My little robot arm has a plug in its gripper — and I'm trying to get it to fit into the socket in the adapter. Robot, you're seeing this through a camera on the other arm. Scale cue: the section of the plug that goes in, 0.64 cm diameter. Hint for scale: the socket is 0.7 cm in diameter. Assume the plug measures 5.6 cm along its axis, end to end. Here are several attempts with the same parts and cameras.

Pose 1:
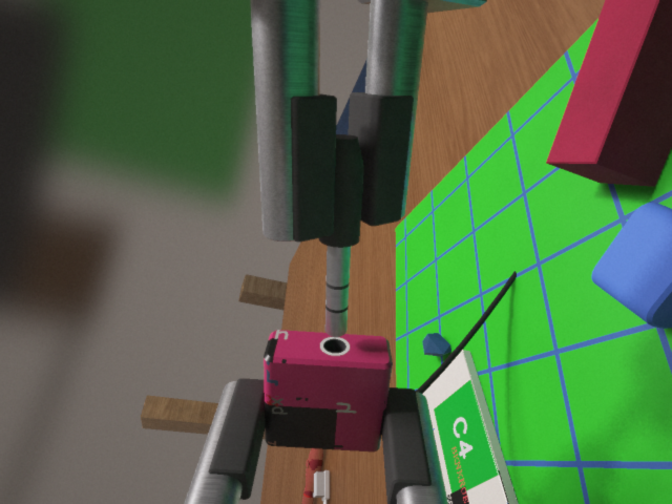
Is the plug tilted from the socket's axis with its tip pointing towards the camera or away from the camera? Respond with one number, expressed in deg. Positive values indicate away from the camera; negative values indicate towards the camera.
1
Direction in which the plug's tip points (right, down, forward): [-0.04, 0.90, 0.43]
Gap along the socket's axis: 5 mm

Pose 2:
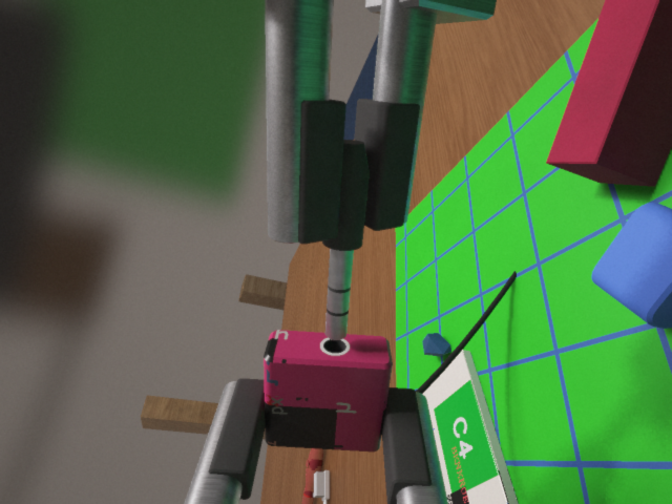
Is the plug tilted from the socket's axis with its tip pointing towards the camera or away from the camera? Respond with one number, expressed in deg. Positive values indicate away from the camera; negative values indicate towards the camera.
0
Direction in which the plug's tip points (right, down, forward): [-0.06, 0.91, 0.41]
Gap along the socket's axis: 4 mm

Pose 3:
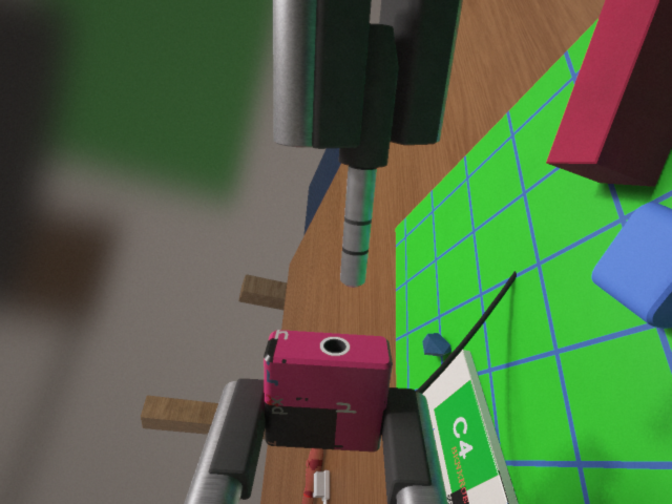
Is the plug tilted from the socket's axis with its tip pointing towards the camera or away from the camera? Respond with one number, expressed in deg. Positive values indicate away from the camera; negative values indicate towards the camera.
0
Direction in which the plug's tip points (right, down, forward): [-0.07, 0.91, 0.41]
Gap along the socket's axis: 27 mm

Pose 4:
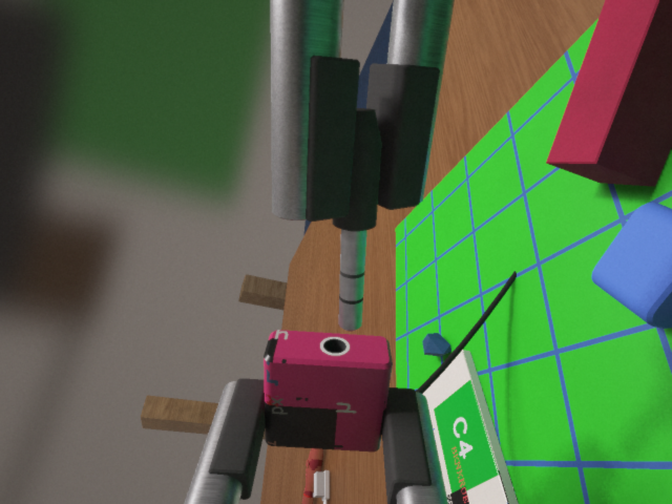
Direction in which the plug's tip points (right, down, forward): [-0.02, 0.91, 0.41]
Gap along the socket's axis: 11 mm

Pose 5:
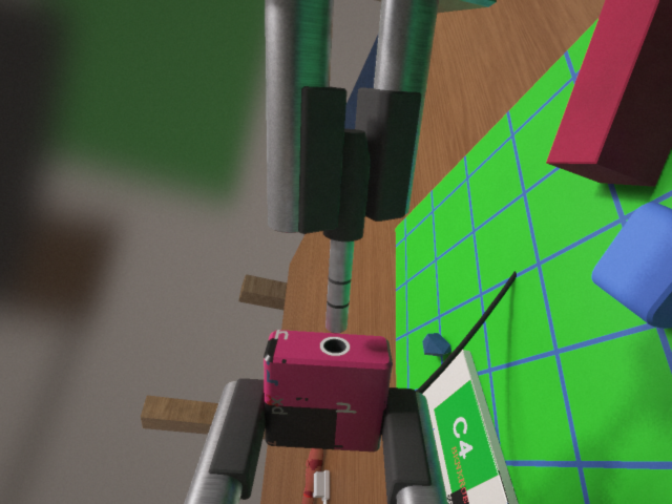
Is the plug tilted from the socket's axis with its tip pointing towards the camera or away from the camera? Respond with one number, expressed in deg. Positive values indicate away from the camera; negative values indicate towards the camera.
0
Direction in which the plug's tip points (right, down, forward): [-0.07, 0.91, 0.41]
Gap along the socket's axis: 6 mm

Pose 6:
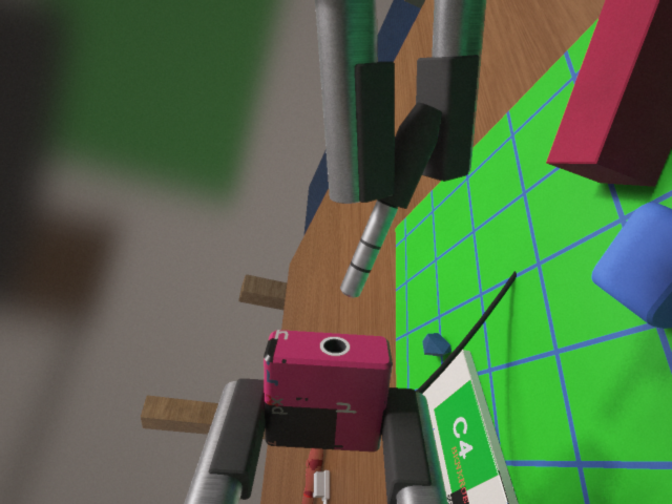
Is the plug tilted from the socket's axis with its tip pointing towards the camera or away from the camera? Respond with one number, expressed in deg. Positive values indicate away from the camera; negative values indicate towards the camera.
-7
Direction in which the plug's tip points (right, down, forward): [-0.36, 0.89, 0.29]
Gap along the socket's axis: 15 mm

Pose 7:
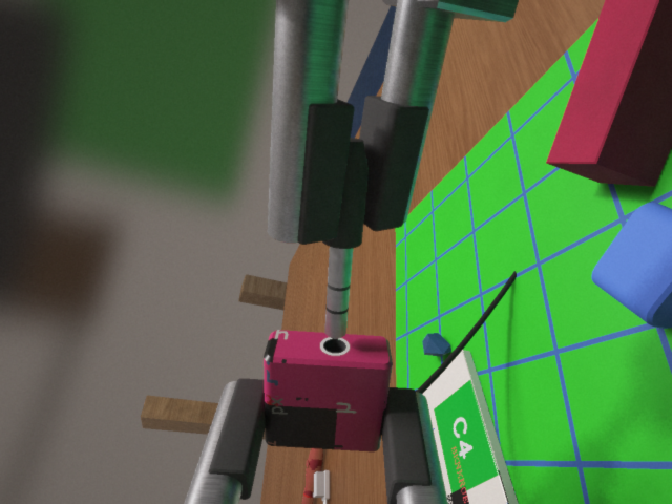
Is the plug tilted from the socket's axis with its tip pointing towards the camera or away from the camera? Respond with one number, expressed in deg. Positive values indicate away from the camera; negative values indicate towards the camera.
0
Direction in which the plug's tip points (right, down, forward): [-0.06, 0.91, 0.41]
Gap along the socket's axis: 4 mm

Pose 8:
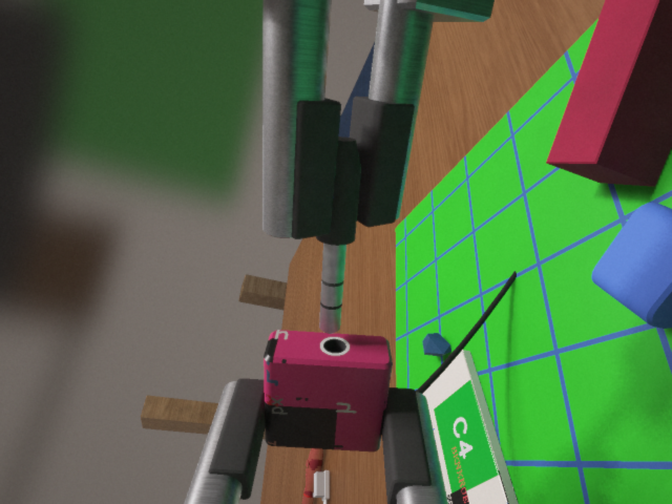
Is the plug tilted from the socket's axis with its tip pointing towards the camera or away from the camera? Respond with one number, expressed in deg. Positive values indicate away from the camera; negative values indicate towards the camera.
0
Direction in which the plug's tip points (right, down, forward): [-0.07, 0.91, 0.41]
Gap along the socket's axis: 4 mm
